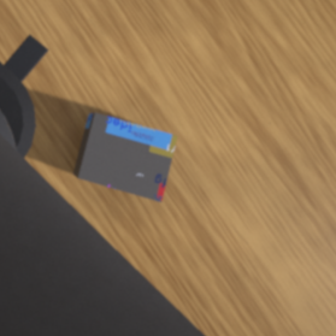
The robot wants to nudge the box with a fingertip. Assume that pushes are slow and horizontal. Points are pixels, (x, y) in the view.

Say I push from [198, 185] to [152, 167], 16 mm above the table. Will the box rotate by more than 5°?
No.
